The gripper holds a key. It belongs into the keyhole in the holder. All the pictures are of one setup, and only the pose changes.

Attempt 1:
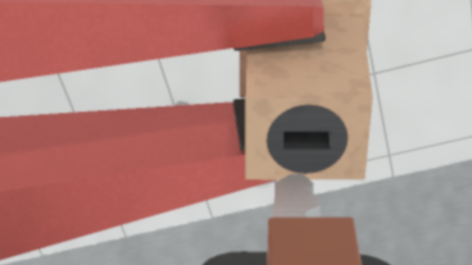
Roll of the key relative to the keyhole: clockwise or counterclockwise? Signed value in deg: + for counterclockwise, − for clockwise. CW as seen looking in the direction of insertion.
0

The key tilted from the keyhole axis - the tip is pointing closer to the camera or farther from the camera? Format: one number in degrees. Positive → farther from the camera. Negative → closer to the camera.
11

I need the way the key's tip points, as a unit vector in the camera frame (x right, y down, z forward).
[0.08, -0.55, 0.83]

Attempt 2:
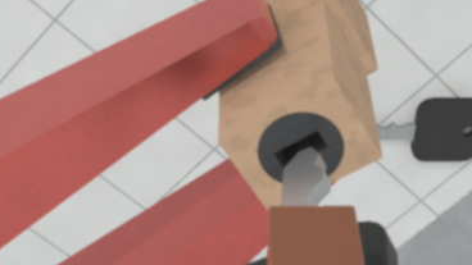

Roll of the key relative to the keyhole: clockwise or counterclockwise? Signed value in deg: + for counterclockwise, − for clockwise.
-3

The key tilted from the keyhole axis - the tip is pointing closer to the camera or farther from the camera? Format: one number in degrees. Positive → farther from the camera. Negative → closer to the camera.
3

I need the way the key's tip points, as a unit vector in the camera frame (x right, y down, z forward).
[0.11, -0.64, 0.76]

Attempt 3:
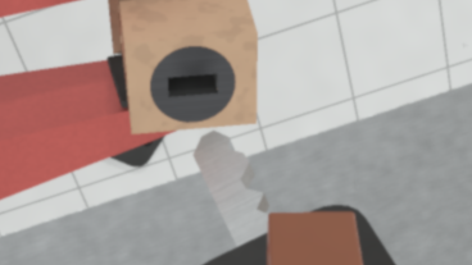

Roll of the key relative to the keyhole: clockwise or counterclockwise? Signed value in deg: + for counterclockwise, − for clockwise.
20

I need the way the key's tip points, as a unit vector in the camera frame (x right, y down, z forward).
[-0.26, -0.67, 0.70]

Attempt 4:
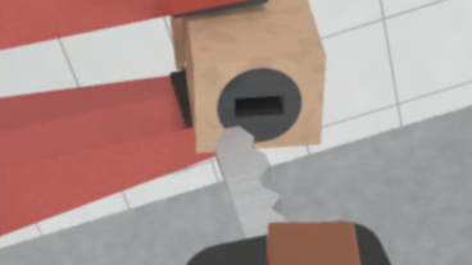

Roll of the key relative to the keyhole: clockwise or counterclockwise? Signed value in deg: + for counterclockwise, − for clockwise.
5

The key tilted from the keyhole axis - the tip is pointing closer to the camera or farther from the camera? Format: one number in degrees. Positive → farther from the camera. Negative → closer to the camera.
-1

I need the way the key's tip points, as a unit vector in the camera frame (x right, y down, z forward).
[-0.18, -0.69, 0.70]

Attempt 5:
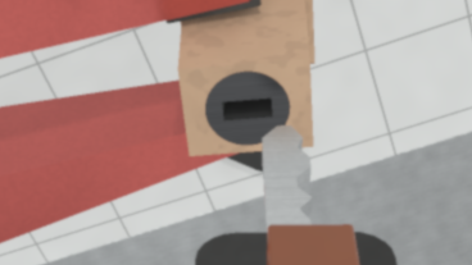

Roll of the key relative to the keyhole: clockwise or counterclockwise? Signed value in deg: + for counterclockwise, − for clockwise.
-5

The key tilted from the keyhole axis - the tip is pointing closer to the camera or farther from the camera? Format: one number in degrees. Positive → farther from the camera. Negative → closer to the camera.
0

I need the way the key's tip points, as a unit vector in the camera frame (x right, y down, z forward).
[0.02, -0.70, 0.72]

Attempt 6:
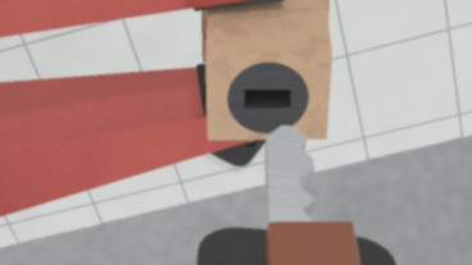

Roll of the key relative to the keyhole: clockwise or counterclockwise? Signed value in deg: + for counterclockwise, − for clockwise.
-6

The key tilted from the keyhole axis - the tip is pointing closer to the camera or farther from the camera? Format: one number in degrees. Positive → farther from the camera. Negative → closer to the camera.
0

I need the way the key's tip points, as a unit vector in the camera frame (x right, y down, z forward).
[0.03, -0.70, 0.72]

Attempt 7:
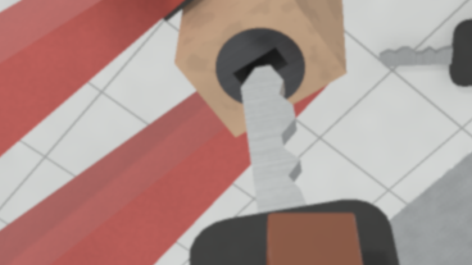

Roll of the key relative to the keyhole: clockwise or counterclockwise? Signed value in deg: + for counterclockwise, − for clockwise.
-27

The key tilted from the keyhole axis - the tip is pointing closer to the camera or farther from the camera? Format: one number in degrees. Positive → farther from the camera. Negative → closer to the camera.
-13

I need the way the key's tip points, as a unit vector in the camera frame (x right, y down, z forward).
[-0.07, -0.85, 0.53]

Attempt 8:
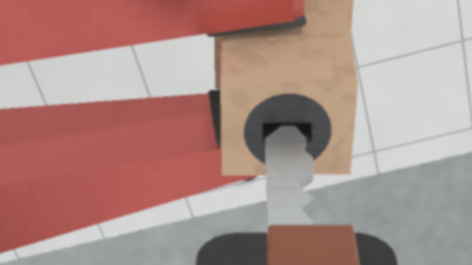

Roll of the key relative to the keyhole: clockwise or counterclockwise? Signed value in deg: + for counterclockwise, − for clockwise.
0

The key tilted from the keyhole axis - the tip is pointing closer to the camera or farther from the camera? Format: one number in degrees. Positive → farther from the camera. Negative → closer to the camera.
0

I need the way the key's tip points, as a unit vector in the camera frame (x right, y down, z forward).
[0.03, -0.70, 0.72]
